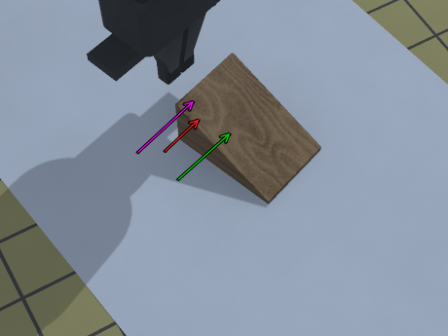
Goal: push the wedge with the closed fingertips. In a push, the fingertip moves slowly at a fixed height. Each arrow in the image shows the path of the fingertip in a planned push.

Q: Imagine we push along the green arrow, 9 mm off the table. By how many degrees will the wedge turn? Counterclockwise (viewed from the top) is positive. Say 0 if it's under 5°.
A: 0
